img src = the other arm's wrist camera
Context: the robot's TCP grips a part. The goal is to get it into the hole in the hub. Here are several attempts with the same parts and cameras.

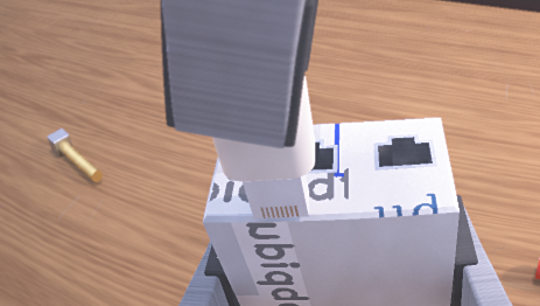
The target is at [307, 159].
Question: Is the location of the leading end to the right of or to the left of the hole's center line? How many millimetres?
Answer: 8 mm left

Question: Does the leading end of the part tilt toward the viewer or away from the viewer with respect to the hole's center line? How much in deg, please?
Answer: 0°

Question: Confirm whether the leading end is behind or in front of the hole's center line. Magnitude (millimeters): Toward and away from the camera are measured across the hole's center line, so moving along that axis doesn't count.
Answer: 13 mm in front

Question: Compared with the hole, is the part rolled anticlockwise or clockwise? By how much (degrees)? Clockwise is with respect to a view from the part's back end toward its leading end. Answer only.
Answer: 2° anticlockwise

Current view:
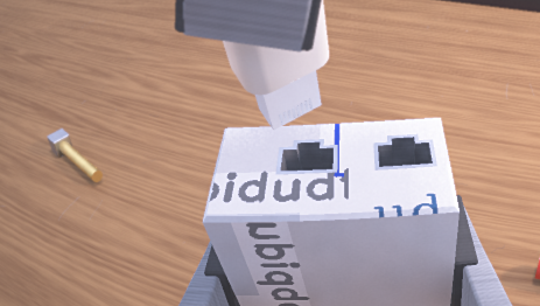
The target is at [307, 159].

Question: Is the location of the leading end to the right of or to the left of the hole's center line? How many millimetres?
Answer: 2 mm left

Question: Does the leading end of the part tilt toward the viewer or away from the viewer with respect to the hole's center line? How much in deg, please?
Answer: 13° away

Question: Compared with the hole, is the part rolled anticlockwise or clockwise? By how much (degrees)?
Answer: 32° anticlockwise
